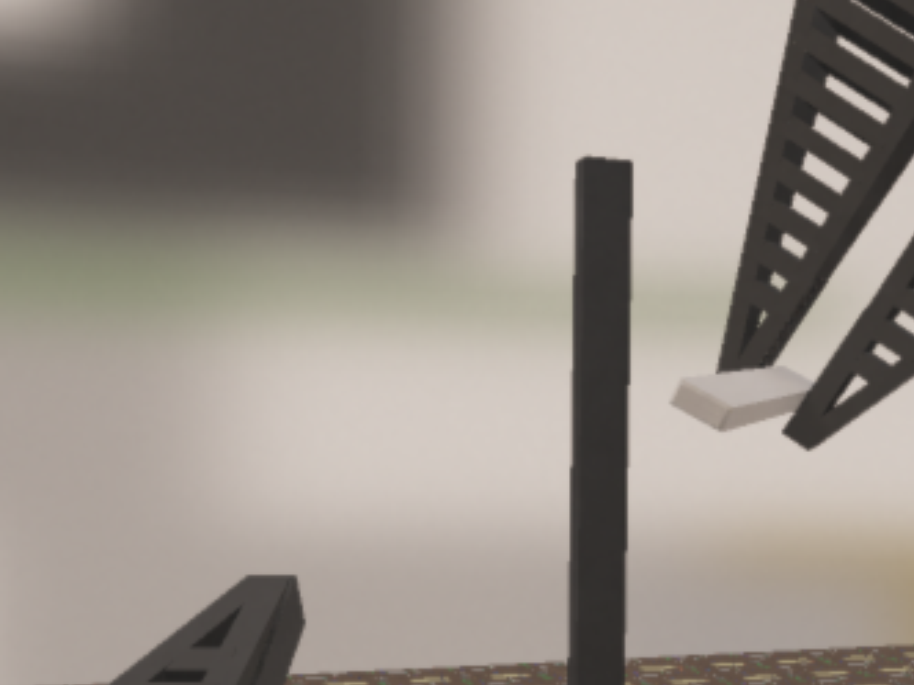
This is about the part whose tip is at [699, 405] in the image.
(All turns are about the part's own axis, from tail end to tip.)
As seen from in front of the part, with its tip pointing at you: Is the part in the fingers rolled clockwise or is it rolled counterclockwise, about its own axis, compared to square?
Counterclockwise

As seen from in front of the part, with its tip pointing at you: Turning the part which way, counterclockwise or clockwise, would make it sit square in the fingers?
Clockwise
